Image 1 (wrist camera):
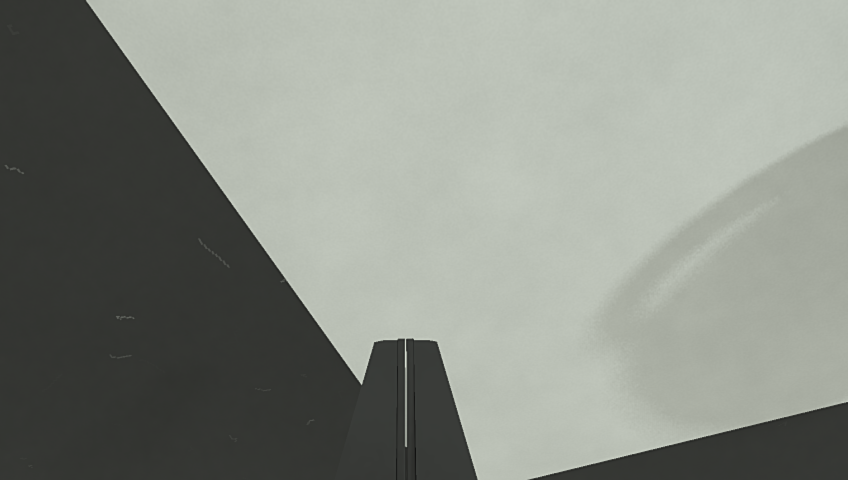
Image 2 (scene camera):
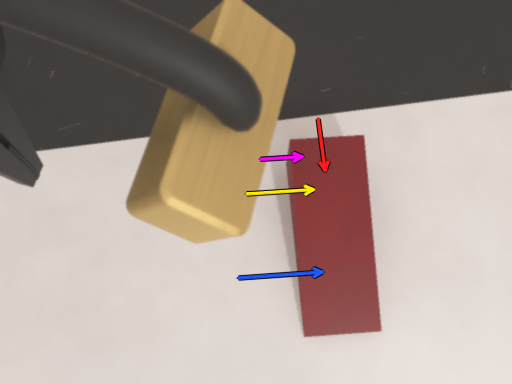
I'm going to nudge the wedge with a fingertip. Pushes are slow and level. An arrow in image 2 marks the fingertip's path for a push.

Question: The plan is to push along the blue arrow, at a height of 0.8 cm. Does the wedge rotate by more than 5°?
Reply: Yes.
